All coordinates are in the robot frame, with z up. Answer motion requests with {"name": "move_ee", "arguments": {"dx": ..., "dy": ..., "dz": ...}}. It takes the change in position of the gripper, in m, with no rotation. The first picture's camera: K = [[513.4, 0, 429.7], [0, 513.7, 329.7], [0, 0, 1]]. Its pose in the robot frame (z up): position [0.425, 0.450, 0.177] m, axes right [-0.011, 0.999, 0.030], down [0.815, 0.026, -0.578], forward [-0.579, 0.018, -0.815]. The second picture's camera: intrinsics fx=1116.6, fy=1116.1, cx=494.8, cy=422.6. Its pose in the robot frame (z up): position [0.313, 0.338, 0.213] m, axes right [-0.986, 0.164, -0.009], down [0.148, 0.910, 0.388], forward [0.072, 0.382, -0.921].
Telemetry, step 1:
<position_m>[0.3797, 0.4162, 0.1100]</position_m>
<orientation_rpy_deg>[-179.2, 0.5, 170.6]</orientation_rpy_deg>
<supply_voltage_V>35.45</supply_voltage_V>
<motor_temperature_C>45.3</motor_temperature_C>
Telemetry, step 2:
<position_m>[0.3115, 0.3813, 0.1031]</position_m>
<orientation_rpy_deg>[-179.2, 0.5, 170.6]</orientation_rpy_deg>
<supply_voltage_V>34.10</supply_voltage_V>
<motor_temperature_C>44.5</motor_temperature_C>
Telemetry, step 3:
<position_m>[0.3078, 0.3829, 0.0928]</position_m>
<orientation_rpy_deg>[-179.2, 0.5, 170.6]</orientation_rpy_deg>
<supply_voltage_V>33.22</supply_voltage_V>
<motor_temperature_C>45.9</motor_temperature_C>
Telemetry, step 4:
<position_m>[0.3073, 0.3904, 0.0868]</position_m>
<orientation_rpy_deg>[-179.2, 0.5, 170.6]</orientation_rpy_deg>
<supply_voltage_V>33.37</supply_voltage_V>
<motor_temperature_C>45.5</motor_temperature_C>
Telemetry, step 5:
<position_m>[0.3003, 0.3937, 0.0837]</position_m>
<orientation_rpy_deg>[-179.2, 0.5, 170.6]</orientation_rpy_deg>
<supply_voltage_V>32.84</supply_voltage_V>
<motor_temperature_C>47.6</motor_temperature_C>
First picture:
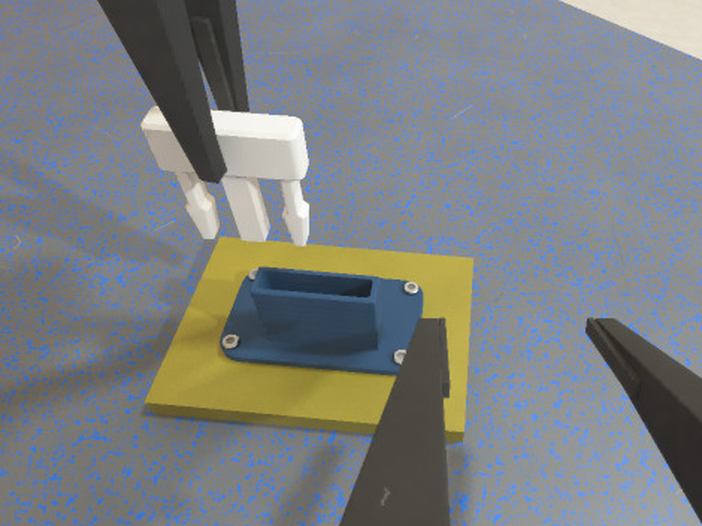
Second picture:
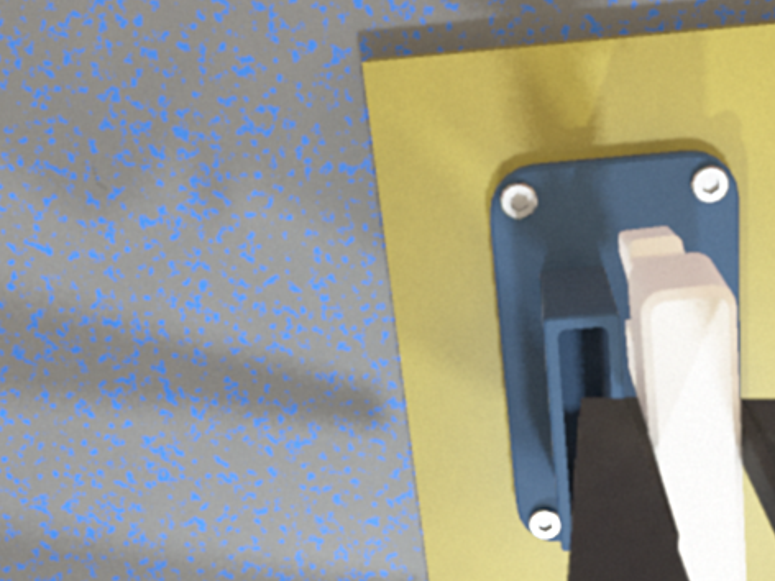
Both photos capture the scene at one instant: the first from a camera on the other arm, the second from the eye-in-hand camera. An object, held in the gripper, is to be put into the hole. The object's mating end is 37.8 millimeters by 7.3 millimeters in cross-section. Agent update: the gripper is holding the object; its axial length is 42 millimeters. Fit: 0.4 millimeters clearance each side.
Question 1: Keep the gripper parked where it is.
{"name": "move_ee", "arguments": {"dx": 0.0000, "dy": 0.0000, "dz": 0.0000}}
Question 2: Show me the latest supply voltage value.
32.84 V
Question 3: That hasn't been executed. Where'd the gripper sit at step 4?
[0.3073, 0.3904, 0.0868]
